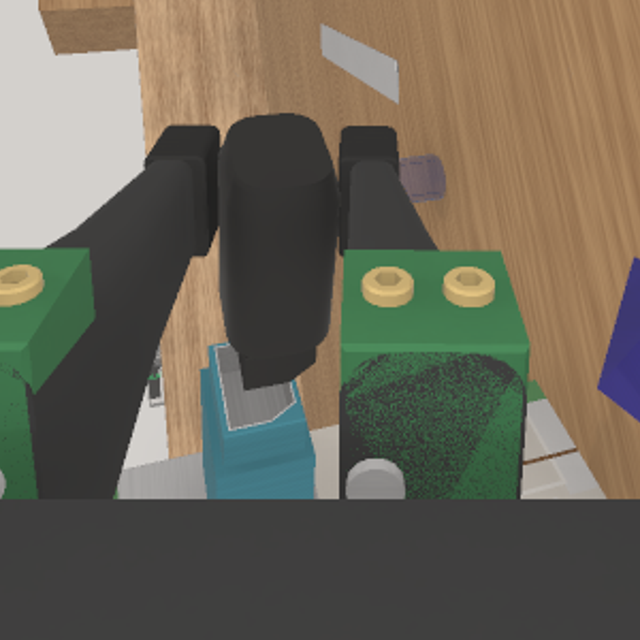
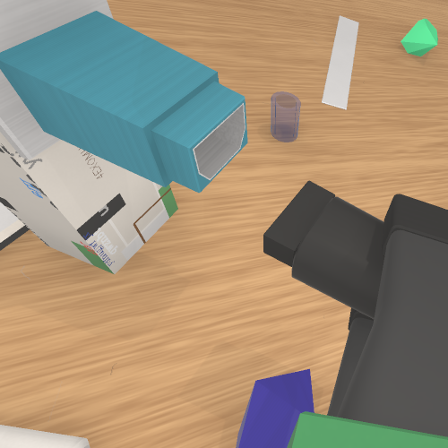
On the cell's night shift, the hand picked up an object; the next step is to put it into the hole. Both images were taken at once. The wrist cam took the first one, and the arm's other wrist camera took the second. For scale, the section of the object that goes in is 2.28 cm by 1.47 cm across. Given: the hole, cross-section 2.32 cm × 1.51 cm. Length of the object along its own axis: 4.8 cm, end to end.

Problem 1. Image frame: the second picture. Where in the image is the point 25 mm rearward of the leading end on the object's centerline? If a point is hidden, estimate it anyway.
[362, 261]

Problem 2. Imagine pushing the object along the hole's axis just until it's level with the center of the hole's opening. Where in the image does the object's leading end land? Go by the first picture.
[270, 432]

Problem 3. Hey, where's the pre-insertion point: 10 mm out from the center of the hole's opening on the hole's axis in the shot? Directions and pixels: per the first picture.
[255, 348]

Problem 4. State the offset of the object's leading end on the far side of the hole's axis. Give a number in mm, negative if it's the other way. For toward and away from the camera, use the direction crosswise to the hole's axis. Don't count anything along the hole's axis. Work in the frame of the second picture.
-7.9

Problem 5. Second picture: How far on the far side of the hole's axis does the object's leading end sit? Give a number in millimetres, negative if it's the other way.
-7.9

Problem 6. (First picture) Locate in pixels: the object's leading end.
[272, 337]

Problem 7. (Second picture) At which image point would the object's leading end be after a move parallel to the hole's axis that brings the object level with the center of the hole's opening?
[192, 177]

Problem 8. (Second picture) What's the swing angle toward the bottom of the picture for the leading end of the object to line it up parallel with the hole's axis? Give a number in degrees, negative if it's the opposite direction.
3

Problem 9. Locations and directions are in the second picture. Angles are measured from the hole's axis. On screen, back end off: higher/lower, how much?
Lower, 3°

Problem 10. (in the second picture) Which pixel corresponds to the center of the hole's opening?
[223, 145]

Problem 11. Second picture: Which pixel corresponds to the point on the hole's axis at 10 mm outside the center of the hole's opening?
[254, 160]

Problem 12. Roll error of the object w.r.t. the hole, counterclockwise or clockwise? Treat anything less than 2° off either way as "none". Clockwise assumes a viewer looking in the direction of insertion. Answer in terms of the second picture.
none

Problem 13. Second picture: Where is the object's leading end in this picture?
[285, 220]

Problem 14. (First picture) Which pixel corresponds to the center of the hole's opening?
[255, 380]

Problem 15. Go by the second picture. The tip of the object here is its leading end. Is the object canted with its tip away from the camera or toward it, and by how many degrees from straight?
Tip away from the camera, 2°

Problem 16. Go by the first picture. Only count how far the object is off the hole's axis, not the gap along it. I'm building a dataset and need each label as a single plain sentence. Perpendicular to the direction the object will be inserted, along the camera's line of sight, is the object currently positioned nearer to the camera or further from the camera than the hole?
It is positioned nearer to the camera.

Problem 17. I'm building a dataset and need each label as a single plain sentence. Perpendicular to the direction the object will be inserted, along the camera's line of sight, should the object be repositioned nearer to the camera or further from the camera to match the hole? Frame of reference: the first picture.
It should be repositioned further from the camera.
